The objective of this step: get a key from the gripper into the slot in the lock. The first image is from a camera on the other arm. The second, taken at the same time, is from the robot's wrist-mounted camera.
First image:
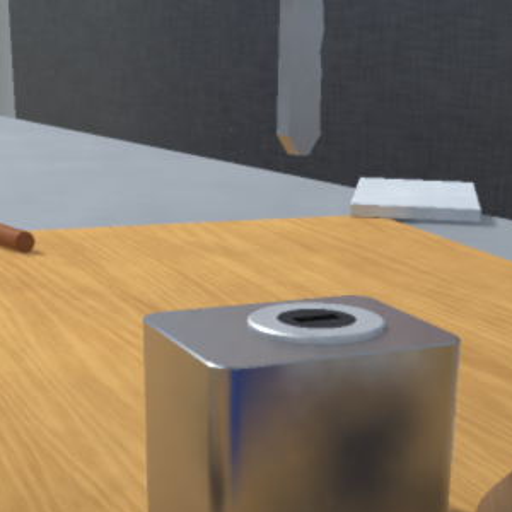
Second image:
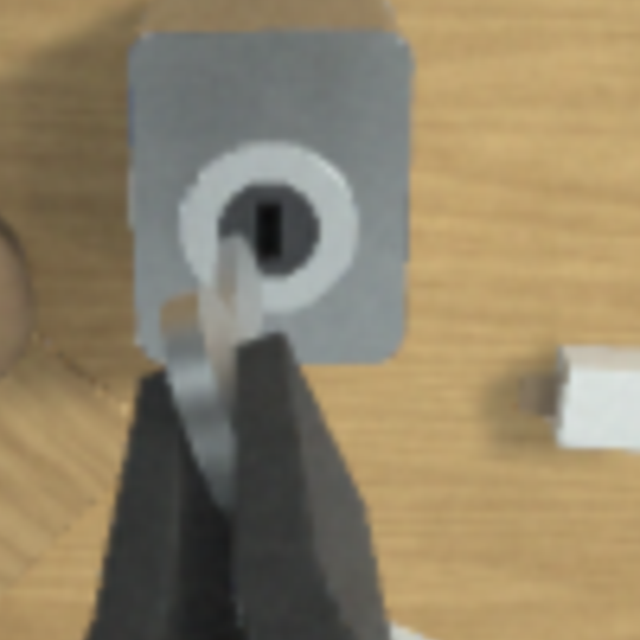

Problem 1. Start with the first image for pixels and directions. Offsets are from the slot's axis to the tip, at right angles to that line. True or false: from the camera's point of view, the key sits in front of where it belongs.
True

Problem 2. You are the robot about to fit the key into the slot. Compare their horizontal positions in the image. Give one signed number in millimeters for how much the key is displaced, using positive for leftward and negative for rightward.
+3.6 mm
